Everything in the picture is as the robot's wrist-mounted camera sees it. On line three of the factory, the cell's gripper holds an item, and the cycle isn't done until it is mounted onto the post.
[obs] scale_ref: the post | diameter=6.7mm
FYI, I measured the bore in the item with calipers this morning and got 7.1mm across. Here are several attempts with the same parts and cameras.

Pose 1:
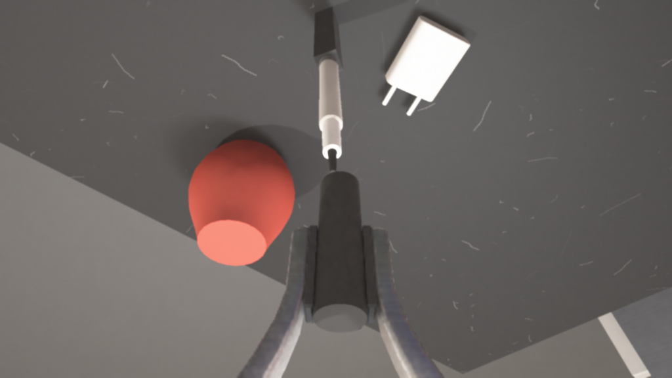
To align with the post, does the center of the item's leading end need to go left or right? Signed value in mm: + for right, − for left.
-2
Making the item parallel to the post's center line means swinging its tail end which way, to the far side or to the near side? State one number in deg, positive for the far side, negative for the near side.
-0.7
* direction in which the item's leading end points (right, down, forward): [0.01, -0.66, 0.75]

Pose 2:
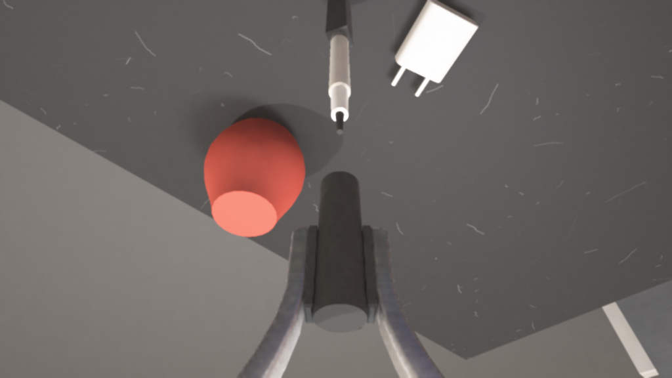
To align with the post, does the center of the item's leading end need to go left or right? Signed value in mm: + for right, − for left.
0
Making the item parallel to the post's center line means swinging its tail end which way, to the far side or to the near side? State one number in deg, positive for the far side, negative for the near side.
0.0
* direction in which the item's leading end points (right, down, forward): [0.01, -0.66, 0.75]

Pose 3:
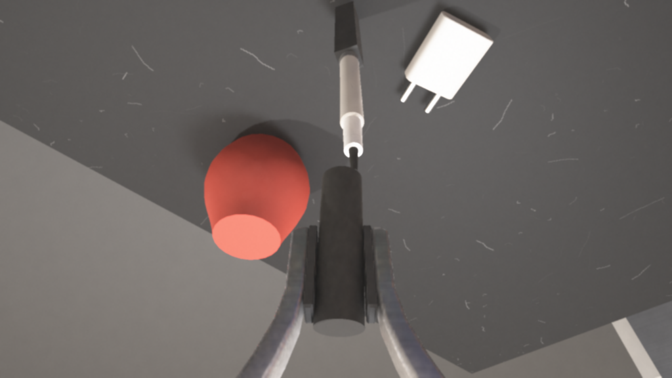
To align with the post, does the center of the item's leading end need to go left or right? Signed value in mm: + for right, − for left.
4
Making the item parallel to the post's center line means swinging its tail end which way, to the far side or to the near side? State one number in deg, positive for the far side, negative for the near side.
-9.8
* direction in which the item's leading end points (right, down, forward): [0.03, -0.78, 0.62]

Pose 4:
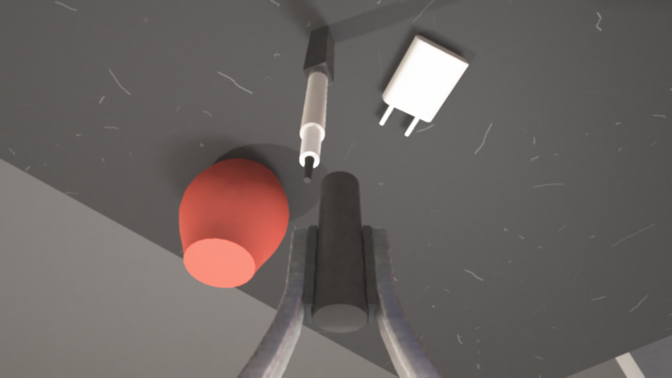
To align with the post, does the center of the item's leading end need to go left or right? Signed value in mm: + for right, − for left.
-9
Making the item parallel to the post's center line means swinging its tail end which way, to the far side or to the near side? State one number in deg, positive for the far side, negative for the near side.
-5.2
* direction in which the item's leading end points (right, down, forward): [0.01, -0.66, 0.75]

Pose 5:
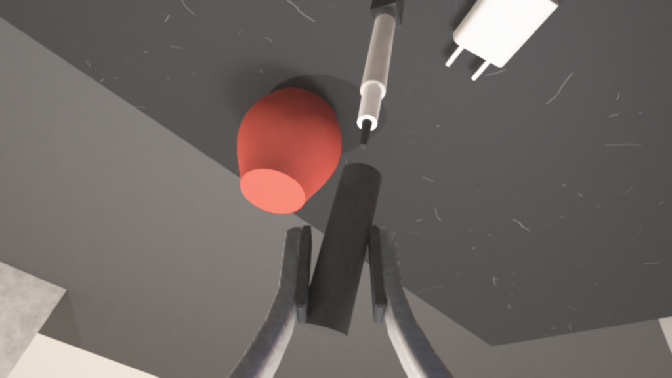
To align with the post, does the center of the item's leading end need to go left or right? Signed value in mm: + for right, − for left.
-1
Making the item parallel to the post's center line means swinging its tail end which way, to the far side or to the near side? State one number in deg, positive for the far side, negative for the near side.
-12.9
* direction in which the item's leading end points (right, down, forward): [0.24, -0.85, 0.46]

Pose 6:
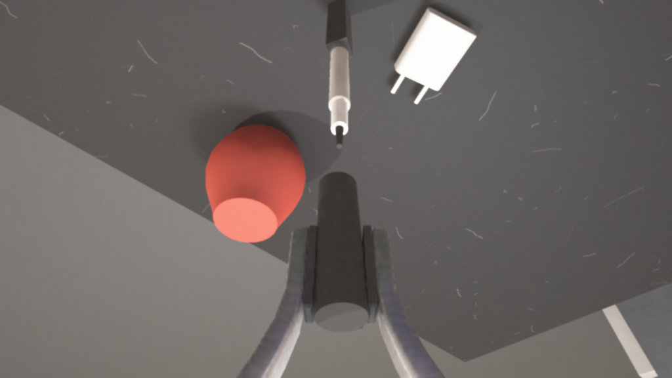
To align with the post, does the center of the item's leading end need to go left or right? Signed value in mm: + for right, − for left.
1
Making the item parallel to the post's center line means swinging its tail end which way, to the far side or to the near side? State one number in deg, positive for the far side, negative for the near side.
0.8
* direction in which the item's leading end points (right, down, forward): [-0.02, -0.65, 0.76]

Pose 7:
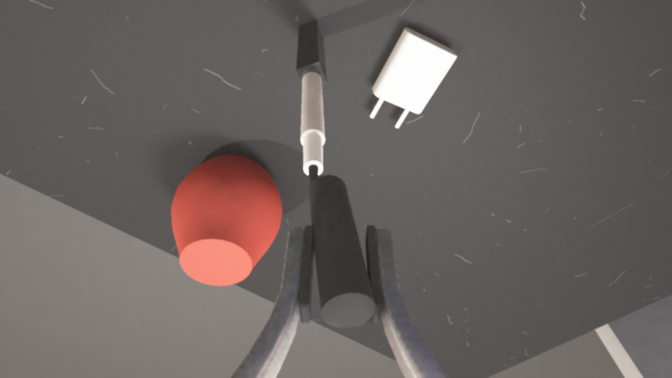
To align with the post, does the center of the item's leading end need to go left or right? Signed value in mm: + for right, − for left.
-4
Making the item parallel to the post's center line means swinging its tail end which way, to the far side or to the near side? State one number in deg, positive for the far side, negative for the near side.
3.0
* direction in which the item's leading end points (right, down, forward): [-0.12, -0.58, 0.80]
